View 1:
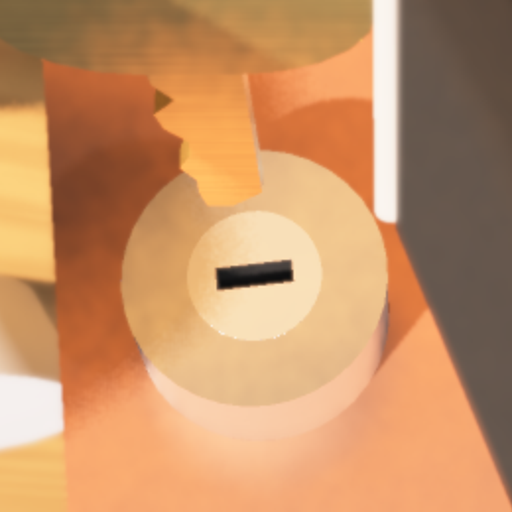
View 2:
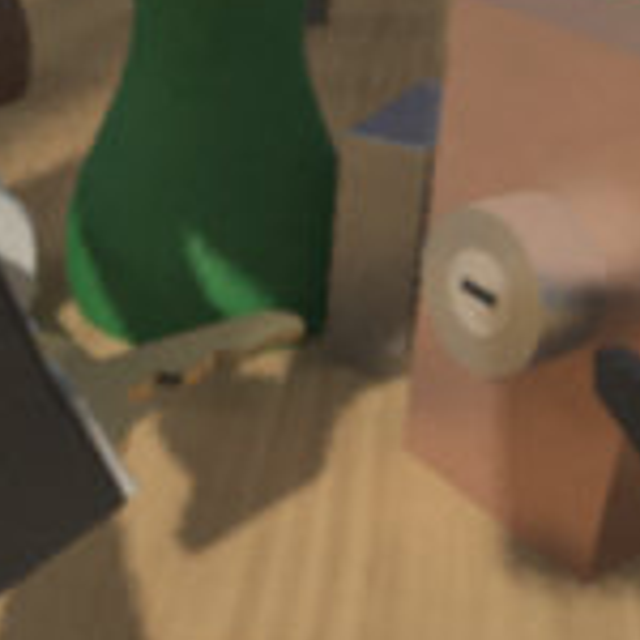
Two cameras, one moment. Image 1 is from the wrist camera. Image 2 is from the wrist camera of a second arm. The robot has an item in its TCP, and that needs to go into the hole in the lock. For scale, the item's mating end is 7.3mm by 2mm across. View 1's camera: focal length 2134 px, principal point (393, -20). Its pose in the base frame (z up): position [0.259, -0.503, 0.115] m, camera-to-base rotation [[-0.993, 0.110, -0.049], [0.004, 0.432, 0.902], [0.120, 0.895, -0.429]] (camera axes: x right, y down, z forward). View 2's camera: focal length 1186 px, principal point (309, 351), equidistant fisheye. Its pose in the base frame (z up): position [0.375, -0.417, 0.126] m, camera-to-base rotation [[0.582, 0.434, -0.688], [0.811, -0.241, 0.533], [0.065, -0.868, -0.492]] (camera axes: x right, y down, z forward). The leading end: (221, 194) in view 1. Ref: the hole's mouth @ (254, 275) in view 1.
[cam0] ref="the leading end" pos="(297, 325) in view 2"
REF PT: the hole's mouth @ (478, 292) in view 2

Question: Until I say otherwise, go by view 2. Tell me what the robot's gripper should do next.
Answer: Twist the item 7° counterclockwise, as seen from its tail end. Move the item 2.5 mm down in the image and 3.0 mm away from the camera. Then slide it straight in.
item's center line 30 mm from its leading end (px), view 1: (188, 41)
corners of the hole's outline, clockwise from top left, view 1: (215, 268), (291, 259), (294, 281), (217, 291)
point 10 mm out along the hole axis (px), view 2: (428, 307)
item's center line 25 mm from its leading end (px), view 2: (127, 377)
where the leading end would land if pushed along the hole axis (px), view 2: (486, 272)
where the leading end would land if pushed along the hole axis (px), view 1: (247, 313)
